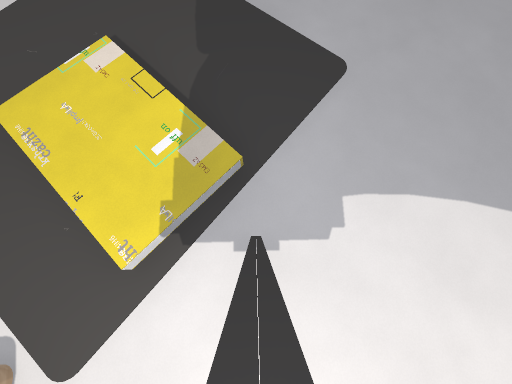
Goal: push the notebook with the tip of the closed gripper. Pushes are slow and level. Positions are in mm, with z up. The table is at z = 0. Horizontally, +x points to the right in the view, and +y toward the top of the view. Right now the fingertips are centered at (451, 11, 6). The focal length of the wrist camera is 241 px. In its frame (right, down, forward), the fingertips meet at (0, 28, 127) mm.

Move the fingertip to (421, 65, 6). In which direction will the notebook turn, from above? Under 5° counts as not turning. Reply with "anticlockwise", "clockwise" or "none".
anticlockwise

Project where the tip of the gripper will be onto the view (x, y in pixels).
(205, 154)

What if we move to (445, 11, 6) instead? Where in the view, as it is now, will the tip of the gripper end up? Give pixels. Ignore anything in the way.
(244, 246)

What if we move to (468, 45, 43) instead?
(296, 157)

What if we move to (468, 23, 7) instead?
(288, 223)

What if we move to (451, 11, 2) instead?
(256, 246)
